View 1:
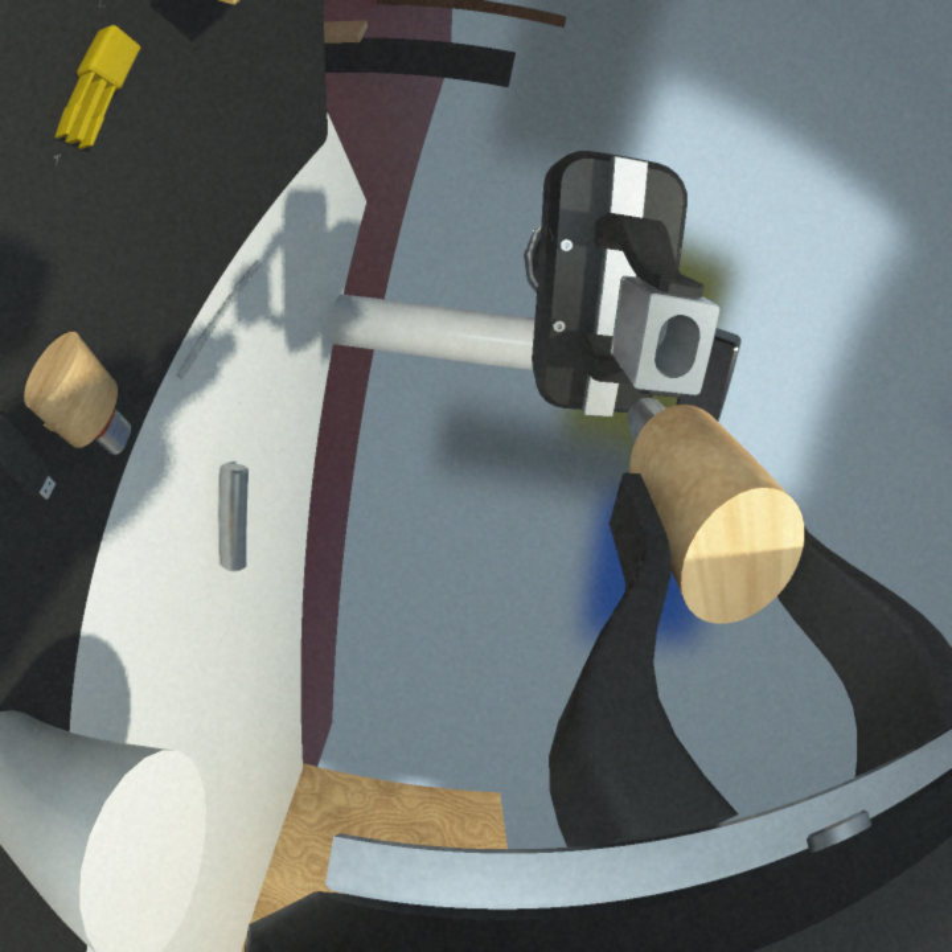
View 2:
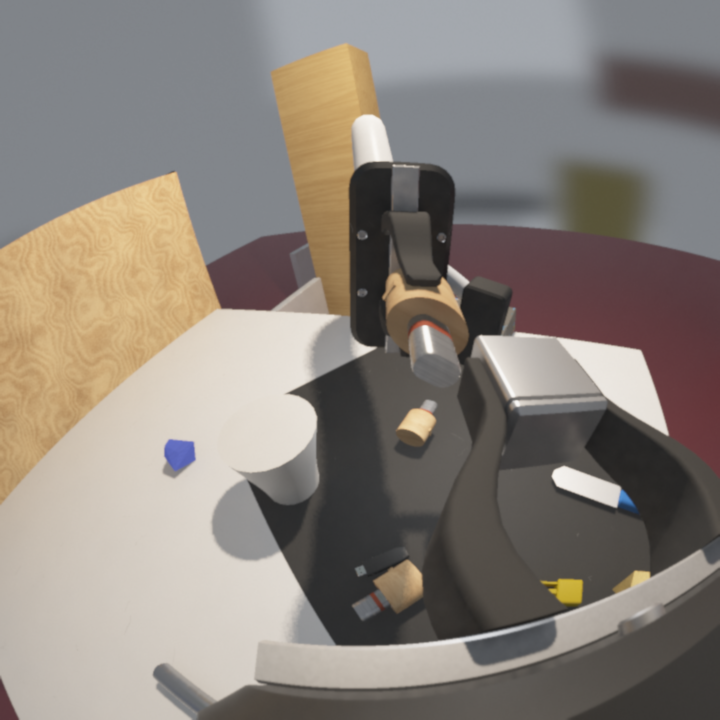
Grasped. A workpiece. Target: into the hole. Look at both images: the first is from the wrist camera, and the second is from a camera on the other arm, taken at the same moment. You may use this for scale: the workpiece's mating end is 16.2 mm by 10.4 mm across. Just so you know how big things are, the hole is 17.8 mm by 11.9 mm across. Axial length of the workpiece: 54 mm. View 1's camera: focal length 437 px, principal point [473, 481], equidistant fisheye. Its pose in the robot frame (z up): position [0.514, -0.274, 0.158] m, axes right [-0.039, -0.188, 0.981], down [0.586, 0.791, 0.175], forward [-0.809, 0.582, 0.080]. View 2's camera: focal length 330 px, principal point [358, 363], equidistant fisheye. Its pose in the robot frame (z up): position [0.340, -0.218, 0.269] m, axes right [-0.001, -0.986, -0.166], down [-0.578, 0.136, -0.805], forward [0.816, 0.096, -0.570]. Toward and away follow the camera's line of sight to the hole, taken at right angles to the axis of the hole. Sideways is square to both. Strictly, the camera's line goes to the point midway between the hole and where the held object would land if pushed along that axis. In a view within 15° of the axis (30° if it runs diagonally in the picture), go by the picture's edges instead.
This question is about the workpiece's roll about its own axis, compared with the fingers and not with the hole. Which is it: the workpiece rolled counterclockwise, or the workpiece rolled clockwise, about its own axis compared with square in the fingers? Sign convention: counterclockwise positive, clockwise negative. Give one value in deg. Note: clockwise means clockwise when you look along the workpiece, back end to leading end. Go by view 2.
29
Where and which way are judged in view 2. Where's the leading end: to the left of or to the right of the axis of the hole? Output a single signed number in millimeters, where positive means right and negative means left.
-20
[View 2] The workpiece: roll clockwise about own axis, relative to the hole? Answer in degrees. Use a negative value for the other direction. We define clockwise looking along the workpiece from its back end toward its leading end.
-29
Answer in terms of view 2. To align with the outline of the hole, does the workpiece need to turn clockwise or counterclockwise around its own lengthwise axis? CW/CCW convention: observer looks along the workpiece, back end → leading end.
clockwise
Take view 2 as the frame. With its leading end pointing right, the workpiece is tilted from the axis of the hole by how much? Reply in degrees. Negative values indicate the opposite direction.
-4
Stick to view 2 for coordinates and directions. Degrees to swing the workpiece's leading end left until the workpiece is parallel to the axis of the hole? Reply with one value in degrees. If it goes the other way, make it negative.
-4
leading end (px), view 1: [648, 424]
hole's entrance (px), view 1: [677, 347]
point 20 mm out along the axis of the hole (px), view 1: [709, 377]
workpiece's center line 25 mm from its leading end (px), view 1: [685, 474]
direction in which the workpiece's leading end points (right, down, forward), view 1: [0.01, -0.53, 0.85]
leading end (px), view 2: [437, 371]
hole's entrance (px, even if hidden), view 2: [510, 367]
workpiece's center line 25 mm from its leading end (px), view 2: [428, 328]
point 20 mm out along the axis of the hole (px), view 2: [488, 331]
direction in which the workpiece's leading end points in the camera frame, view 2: [-0.06, 0.60, -0.80]
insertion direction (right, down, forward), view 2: [0.00, 0.57, -0.82]
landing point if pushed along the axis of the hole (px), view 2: [441, 386]
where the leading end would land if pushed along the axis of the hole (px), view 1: [640, 411]
